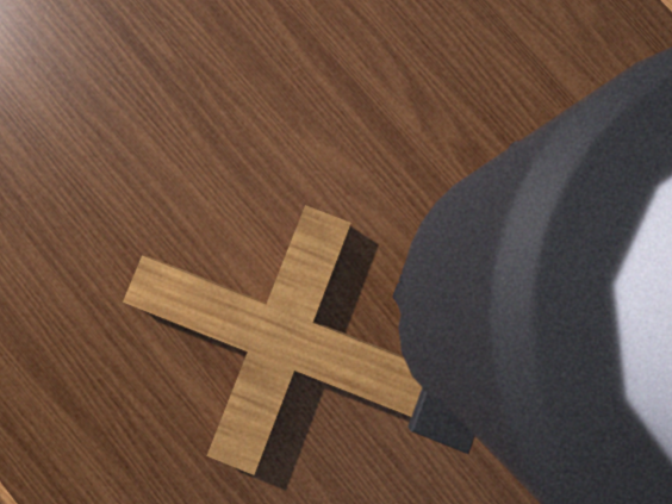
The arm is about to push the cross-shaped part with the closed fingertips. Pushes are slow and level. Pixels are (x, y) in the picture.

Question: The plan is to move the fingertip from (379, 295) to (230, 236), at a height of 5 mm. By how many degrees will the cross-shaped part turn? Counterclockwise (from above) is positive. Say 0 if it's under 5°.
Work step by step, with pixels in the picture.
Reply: In the picture, it goes mostly left.
The center of mass is at (281, 335).
The push's line passes above the center of mass.
Pushing left, above the center of mass, turns it counterclockwise.
Answer: 45
